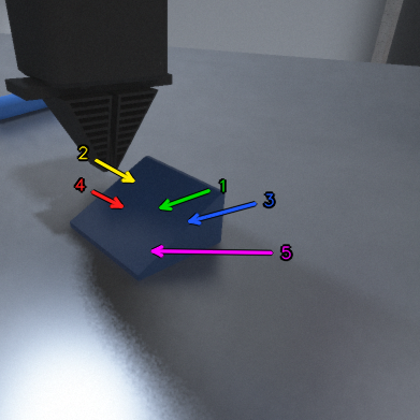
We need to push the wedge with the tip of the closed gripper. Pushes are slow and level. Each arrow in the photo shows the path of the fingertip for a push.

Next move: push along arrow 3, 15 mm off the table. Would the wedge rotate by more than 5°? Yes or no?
Yes

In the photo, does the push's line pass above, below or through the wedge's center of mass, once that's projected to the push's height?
Below it

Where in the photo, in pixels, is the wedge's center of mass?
[155, 213]

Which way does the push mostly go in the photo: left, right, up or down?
left
